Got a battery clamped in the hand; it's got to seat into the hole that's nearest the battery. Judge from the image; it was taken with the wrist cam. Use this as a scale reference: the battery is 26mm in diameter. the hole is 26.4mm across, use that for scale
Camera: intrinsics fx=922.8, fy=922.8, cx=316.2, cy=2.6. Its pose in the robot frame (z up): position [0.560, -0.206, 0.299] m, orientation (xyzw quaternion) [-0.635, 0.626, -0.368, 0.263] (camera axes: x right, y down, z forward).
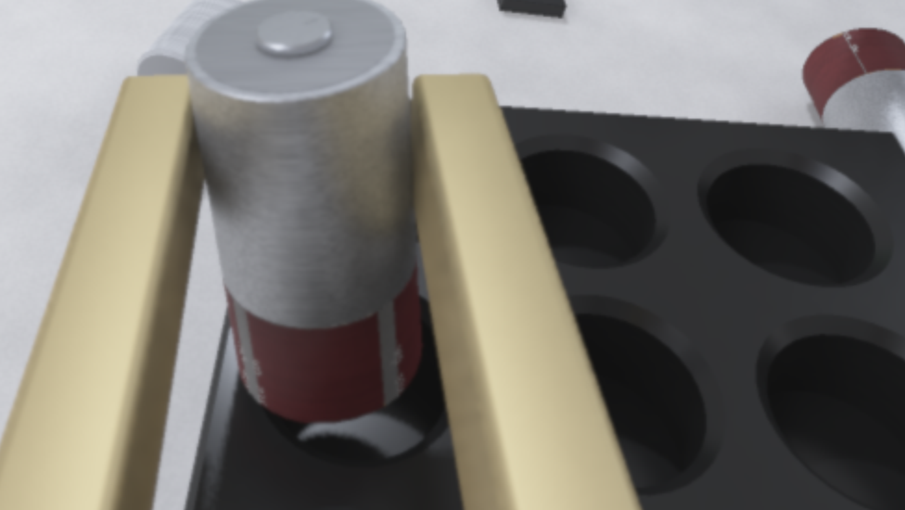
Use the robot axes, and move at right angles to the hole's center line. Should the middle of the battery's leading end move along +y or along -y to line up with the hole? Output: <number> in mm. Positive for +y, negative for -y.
-4.3

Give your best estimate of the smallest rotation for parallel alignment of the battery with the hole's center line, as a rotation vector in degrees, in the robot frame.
[5, -9, 1]

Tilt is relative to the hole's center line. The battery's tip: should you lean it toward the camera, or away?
away

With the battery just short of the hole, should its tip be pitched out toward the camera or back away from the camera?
Back away from the camera

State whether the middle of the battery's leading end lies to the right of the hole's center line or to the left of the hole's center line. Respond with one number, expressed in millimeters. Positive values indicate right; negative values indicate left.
-4.3

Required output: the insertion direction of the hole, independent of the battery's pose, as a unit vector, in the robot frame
[-0.02, -0.14, -0.99]

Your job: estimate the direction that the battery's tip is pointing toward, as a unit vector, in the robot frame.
[-0.18, -0.21, -0.96]

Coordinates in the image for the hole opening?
x=358, y=362

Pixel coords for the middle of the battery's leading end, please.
x=329, y=346

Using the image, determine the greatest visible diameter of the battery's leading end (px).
184

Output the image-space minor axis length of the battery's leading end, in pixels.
144

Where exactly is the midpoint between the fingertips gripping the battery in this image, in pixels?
x=306, y=126

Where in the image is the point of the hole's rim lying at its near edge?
x=357, y=452

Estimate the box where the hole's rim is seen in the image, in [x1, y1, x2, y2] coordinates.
[266, 286, 450, 452]

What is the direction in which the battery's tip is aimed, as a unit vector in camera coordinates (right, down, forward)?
[0.09, 0.89, 0.45]

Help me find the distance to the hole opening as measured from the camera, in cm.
14.2 cm

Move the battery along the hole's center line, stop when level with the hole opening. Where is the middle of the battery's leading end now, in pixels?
x=328, y=361
